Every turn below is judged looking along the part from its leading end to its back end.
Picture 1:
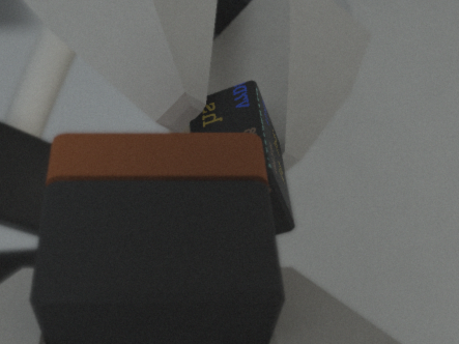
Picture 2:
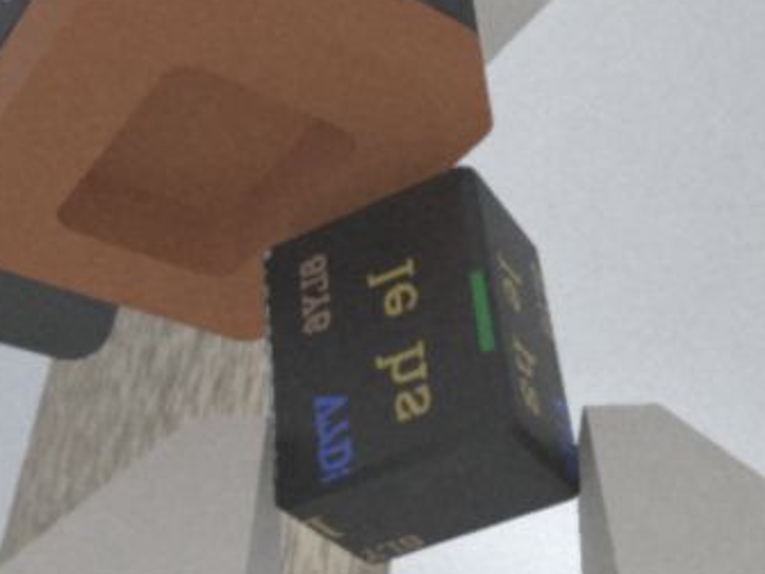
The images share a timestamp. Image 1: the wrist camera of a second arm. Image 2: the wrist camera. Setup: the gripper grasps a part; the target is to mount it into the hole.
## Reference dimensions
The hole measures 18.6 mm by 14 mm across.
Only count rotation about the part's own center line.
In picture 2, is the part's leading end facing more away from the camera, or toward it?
Away
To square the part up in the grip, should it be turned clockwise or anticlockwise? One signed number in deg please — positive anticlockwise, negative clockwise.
27
